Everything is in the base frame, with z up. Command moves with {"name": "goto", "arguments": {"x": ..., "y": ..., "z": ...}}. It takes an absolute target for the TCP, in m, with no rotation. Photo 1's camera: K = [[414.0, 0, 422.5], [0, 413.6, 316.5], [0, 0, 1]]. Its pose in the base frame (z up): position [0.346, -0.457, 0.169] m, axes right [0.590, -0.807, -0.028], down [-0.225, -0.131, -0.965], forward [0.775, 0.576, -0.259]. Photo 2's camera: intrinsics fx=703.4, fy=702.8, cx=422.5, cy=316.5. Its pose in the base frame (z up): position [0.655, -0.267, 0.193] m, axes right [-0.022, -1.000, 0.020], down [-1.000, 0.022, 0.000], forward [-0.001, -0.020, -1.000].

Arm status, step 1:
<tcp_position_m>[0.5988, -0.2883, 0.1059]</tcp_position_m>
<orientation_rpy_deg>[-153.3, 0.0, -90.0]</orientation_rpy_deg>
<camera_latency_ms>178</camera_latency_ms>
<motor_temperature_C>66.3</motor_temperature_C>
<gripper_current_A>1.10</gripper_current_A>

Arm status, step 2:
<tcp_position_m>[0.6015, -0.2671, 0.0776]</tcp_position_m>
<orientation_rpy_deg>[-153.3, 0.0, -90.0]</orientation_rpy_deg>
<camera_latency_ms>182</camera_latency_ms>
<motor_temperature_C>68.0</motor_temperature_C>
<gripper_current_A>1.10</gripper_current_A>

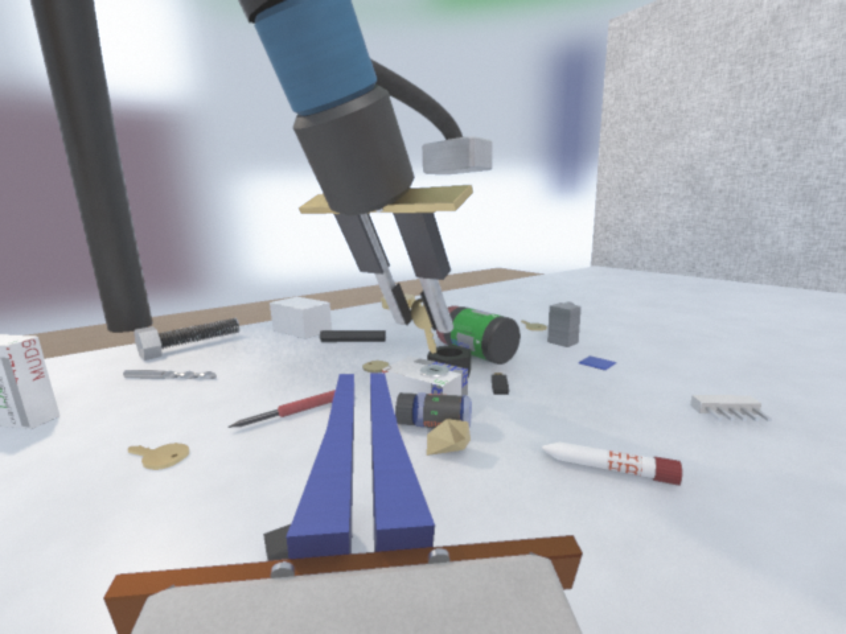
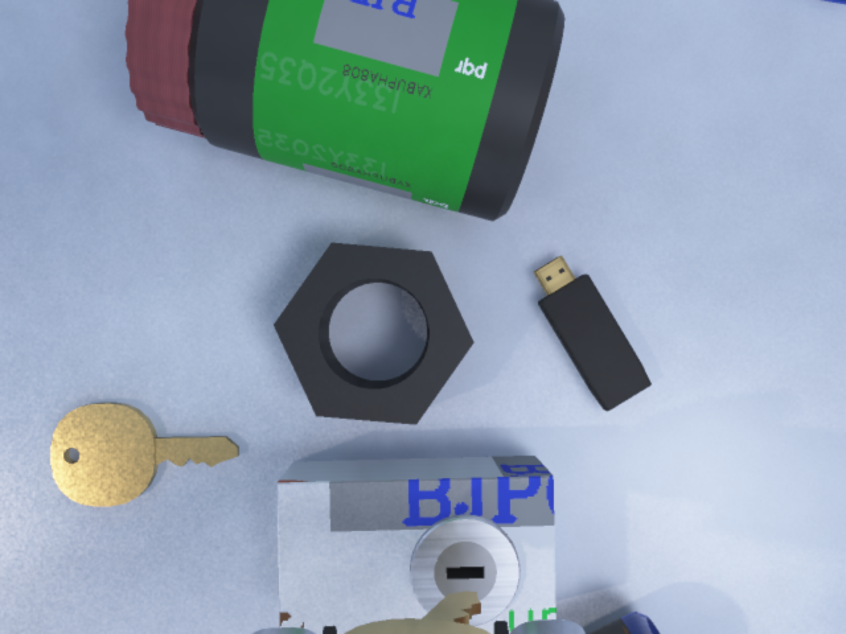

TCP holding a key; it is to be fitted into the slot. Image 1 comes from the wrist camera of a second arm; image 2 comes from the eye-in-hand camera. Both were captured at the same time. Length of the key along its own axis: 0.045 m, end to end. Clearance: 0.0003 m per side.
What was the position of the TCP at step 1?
[0.5988, -0.2883, 0.1059]
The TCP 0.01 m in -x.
{"name": "goto", "arguments": {"x": 0.5915, "y": -0.2671, "z": 0.0776}}
